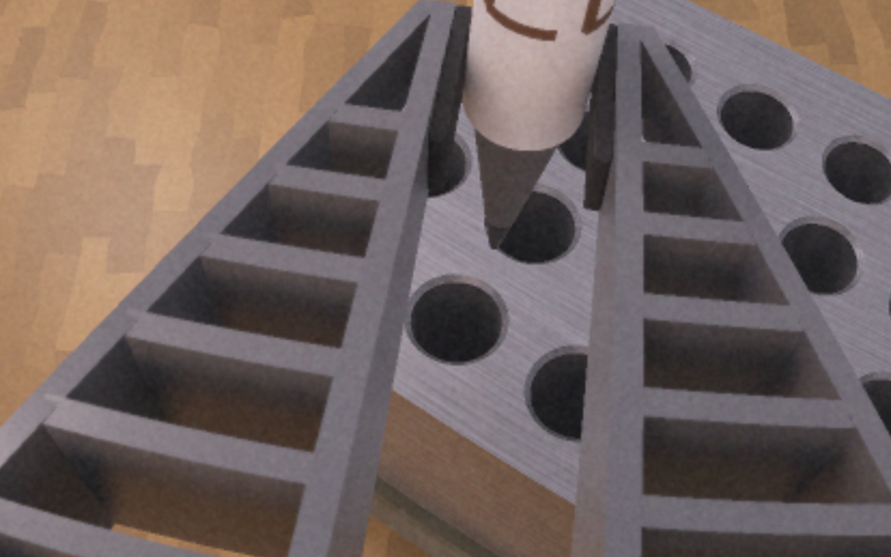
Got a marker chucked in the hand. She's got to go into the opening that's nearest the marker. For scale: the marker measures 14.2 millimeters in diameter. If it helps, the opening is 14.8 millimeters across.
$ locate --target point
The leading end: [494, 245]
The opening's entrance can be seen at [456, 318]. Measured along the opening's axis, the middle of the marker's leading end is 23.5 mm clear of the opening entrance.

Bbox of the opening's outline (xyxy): [410, 279, 502, 359]
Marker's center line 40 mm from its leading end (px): [530, 64]
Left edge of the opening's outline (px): [410, 314]
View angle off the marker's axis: 30°
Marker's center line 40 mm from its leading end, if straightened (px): [514, 53]
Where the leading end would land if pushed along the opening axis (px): [485, 321]
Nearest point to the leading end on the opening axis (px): [460, 241]
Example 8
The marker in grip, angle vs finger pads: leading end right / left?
Left
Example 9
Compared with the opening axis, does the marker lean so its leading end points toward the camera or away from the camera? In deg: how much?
Away, 2°
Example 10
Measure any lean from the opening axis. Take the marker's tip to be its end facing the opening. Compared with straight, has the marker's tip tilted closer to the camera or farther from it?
Farther from the camera.
